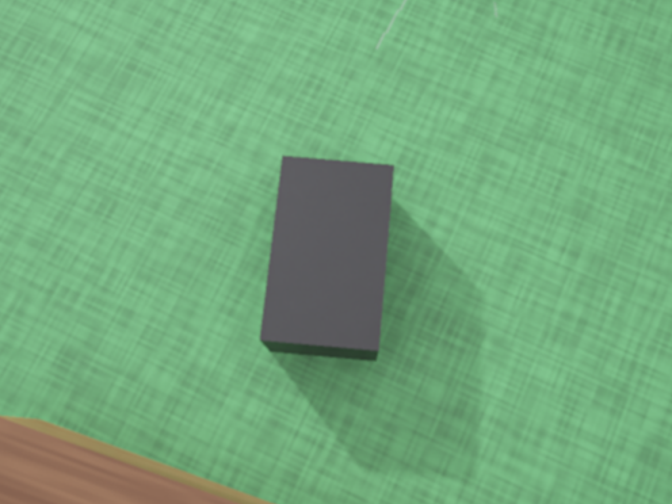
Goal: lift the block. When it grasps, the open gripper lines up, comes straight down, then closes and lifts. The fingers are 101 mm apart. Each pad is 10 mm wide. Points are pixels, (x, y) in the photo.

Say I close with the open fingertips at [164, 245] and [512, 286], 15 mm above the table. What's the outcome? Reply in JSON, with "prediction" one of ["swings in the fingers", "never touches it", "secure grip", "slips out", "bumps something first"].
{"prediction": "secure grip"}
